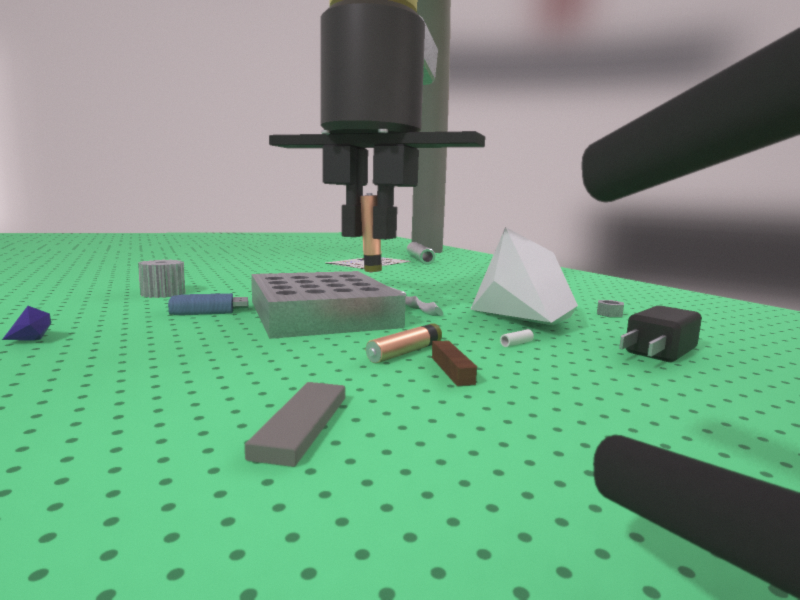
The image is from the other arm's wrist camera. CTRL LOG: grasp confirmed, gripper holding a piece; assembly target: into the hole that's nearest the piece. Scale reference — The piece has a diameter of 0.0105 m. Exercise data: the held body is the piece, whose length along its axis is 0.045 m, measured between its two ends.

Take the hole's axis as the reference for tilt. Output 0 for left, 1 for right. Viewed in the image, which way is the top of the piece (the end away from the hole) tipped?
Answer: 0
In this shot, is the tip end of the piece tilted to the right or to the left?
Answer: It's tilted to the right.
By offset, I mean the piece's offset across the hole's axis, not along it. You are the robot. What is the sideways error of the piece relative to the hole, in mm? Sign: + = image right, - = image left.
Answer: +1.9 mm
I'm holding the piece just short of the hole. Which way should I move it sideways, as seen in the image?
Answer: Left.
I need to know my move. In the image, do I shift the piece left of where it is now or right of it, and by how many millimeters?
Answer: Left of it, 1.9 mm
